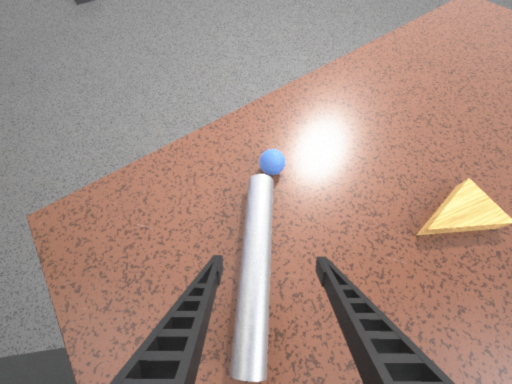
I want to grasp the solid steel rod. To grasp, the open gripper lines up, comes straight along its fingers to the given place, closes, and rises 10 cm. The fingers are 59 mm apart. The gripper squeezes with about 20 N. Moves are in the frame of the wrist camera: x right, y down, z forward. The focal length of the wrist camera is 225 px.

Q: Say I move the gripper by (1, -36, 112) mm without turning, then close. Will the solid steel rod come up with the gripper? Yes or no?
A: No

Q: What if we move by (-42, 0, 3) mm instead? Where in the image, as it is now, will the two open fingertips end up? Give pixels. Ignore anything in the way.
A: (159, 261) and (250, 262)

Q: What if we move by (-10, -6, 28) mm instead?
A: (215, 242) and (293, 243)

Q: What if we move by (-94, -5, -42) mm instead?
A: (1, 281) and (132, 283)

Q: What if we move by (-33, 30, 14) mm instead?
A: (178, 299) and (263, 300)
